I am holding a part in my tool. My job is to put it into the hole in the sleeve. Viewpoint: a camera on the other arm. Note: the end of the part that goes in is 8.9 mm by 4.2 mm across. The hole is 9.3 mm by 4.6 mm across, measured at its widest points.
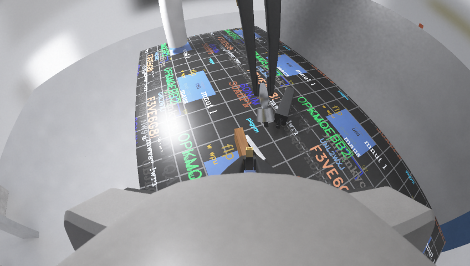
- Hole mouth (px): [249, 148]
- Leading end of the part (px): [266, 126]
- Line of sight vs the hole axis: 75°
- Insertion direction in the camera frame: [0.03, 0.98, 0.18]
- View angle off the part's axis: 77°
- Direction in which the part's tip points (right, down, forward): [0.12, 0.96, 0.24]
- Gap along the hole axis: 26.0 mm
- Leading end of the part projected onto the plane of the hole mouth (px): [266, 150]
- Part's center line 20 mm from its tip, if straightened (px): [266, 107]
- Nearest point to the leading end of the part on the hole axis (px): [249, 125]

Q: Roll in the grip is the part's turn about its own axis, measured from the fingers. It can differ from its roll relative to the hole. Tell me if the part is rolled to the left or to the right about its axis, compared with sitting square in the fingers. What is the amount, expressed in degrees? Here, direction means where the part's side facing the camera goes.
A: Unclear from this view: probably between 35° left and 21° right. I'd look again from closer, or from another side.

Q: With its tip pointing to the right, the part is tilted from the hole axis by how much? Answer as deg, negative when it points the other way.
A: 5

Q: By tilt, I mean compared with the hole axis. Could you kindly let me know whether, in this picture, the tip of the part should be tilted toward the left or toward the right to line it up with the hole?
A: The tip should be tilted toward the left.

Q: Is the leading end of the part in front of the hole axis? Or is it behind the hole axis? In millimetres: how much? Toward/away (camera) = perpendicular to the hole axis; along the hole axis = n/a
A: Hard to tell from this view: somewhere between 12.0 mm in front and 6.0 mm behind. I'd look again from closer, or from another side.

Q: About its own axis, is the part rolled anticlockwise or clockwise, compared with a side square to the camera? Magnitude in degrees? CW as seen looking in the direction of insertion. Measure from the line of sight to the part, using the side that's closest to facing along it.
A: Hard to tell from this view: probably between 20° clockwise and 36° anticlockwise. A closer look or another angle would help.

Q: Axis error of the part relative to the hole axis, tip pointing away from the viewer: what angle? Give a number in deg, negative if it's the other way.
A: 4

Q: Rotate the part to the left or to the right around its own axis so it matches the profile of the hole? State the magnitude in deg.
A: Unclear from this view: somewhere between 24° left and 32° right. A closer look or another angle would help.
